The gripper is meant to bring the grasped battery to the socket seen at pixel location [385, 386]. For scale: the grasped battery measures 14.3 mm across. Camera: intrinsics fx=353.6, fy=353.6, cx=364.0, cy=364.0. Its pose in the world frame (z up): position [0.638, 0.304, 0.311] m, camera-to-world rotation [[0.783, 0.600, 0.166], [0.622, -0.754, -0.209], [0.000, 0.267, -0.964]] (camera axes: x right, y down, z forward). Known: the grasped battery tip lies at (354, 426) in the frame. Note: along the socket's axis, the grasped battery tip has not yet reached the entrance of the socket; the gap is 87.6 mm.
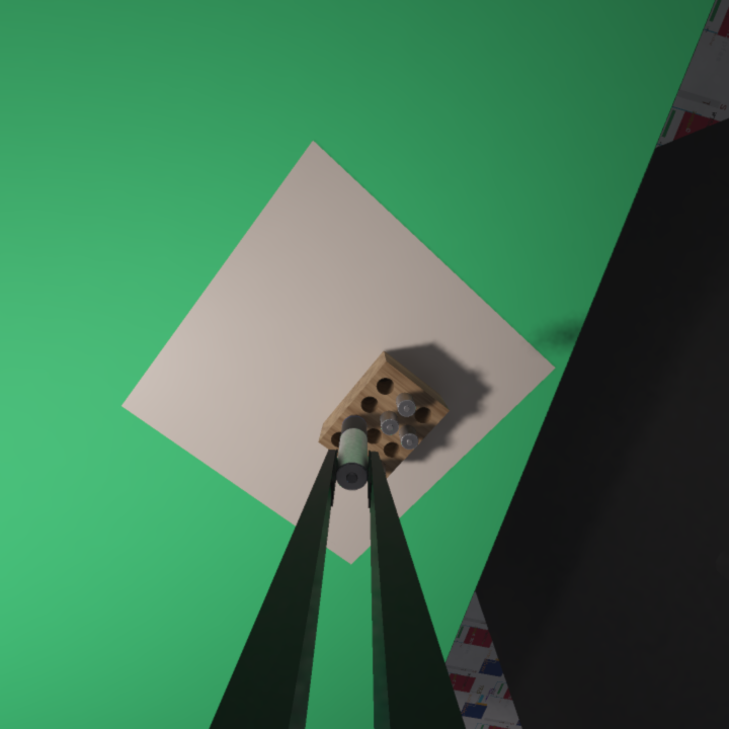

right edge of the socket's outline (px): (394, 385)
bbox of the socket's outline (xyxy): [376, 377, 394, 394]
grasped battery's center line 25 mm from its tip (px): (353, 448)
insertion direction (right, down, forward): [0.00, -0.27, 0.96]
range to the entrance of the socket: 29.0 cm
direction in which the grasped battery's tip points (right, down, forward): [-0.01, -0.27, 0.96]
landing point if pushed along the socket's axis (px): (357, 379)
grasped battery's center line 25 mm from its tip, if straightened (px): (353, 448)
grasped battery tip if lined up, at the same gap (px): (394, 435)
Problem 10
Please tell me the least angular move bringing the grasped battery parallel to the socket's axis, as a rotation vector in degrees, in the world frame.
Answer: [0, 0, 0]
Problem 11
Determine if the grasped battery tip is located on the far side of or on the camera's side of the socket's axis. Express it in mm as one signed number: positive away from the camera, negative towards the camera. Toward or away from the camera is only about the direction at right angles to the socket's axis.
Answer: -7.2
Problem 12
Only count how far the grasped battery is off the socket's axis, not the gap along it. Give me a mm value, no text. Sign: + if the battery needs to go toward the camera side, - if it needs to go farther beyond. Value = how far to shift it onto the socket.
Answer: -7.2
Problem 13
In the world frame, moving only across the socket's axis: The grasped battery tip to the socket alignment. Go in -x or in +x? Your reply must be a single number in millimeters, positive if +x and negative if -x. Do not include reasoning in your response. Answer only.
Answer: 21.5
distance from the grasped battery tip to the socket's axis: 23.6 mm
